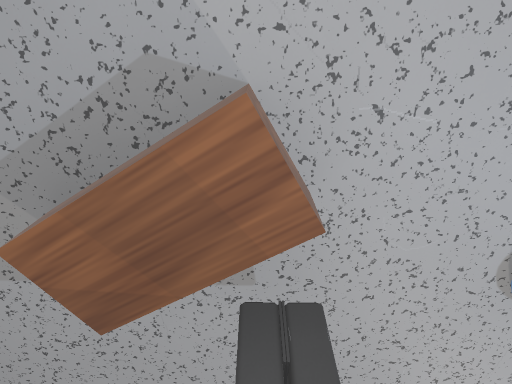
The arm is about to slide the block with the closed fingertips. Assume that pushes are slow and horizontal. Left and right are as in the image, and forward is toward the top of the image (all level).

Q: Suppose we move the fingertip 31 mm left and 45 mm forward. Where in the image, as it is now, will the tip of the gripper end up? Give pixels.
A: (181, 211)

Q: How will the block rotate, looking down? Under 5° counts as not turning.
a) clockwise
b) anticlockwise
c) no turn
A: b
